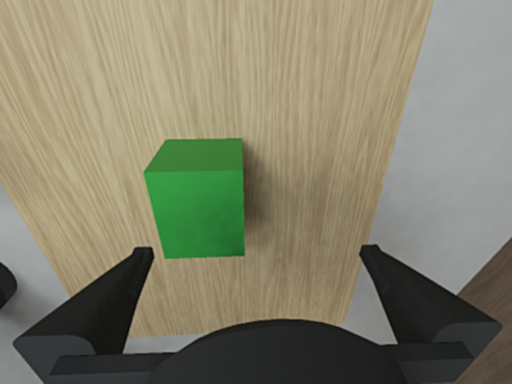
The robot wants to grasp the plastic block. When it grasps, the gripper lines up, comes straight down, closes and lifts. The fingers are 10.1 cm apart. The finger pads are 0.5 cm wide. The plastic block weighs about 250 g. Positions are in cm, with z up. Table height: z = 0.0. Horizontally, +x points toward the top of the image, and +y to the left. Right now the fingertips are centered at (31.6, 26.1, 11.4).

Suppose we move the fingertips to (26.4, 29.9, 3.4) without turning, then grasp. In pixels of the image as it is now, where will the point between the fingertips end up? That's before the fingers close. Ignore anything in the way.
(208, 229)

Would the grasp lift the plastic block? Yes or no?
Yes

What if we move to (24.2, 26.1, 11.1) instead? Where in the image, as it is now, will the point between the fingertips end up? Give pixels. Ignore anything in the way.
(258, 330)

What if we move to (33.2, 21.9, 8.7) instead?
(332, 191)
